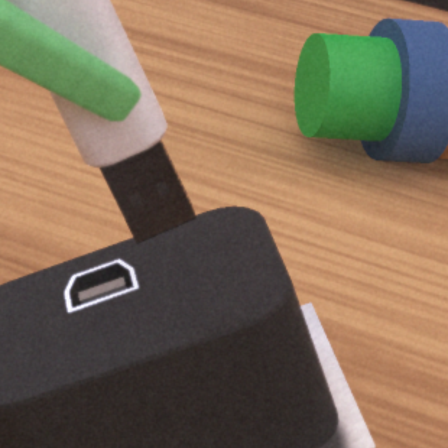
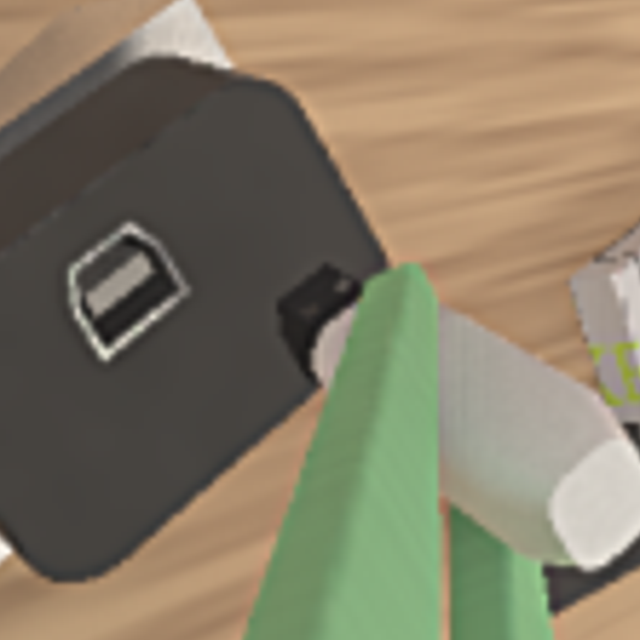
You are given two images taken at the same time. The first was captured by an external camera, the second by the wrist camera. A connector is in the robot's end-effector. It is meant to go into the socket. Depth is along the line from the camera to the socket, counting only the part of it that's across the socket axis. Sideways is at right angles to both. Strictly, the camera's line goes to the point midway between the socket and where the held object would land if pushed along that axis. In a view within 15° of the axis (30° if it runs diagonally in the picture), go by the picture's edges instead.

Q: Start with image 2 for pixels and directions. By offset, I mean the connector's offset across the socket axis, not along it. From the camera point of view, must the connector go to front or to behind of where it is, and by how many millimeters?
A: To front, 13.3 mm
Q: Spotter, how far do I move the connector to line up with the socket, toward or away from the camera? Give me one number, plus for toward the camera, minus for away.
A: +13.3 mm
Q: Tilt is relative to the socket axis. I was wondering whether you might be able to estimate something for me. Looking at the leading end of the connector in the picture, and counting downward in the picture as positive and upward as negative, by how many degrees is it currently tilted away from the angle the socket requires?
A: -4°
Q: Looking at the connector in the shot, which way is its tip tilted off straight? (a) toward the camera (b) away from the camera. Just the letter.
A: b
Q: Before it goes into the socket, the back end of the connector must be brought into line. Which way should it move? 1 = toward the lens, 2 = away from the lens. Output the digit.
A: 2
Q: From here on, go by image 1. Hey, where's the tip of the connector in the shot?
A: [163, 218]
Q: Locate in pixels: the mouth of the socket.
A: [99, 283]
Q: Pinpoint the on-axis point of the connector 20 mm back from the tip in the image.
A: [98, 85]
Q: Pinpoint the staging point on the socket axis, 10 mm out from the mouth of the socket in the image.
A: [74, 221]
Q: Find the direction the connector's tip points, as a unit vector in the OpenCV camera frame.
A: [0.44, 0.81, 0.38]
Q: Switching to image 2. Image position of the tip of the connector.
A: [319, 313]
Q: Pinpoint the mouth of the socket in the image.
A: [122, 285]
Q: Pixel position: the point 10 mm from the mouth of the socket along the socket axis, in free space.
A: [167, 310]
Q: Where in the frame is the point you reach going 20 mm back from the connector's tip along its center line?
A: [421, 381]
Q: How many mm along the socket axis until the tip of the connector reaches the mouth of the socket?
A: 10.8 mm
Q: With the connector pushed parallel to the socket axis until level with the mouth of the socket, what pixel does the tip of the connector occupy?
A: [265, 287]
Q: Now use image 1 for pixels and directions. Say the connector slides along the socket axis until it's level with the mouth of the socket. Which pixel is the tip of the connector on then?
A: [190, 289]
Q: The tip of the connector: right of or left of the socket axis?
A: right
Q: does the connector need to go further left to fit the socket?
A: yes
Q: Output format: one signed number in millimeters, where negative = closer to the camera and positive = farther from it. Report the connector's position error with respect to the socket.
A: -9.8
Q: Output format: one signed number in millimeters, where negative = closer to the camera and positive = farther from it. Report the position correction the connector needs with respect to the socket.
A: 9.8
